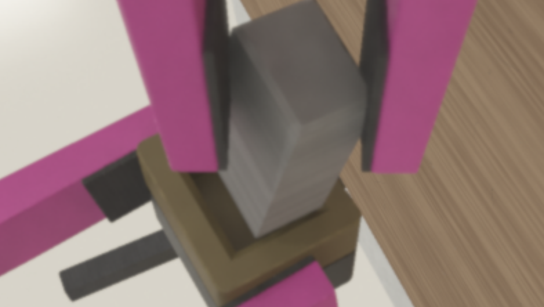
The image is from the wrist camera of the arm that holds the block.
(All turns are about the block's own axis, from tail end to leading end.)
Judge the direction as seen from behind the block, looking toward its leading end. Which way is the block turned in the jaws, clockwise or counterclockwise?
counterclockwise

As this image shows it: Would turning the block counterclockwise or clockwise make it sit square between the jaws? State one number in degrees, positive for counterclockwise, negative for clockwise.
-30
